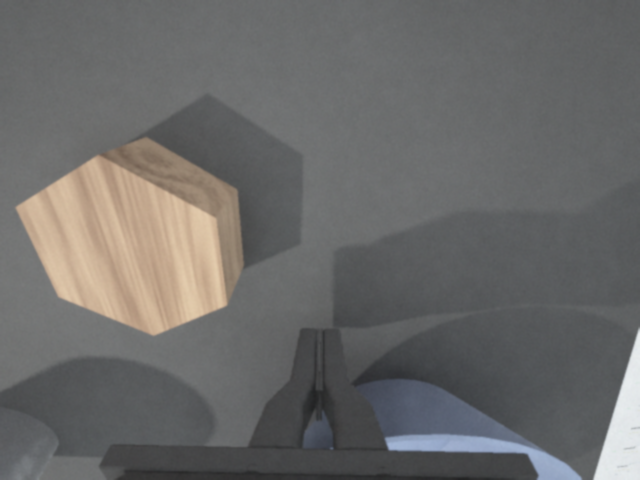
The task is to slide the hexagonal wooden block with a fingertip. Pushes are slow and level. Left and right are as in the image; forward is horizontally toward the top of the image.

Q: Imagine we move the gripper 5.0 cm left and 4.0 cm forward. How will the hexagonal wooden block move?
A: It slides along with almost no turn.

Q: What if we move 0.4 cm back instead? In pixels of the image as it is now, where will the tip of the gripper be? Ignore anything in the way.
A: (319, 350)
